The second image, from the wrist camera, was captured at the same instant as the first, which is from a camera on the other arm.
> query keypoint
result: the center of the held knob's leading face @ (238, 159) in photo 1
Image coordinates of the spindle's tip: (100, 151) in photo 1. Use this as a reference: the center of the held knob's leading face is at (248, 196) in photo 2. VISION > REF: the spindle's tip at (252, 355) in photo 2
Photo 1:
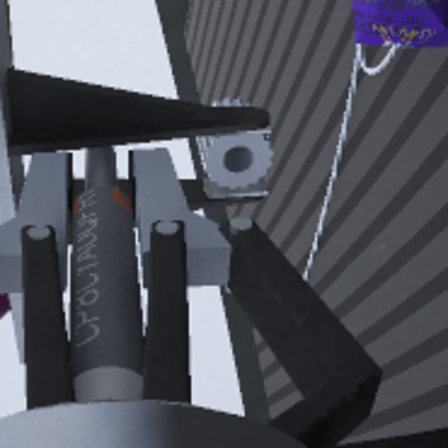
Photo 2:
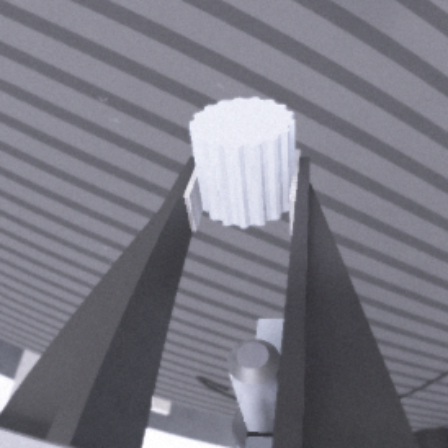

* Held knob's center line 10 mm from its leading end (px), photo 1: (232, 140)
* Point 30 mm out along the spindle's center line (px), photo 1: (98, 101)
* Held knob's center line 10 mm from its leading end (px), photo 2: (244, 155)
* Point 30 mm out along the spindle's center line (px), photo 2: (223, 195)
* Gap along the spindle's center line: 0.3 mm
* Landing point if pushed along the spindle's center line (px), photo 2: (248, 197)
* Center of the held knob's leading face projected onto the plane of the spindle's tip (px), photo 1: (238, 160)
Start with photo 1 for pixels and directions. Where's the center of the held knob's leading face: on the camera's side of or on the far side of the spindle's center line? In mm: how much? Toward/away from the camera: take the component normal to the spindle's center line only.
11.2 mm to the far side
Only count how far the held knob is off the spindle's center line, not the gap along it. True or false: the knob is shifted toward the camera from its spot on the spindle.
False
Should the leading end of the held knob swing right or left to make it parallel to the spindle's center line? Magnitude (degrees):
1 degree right
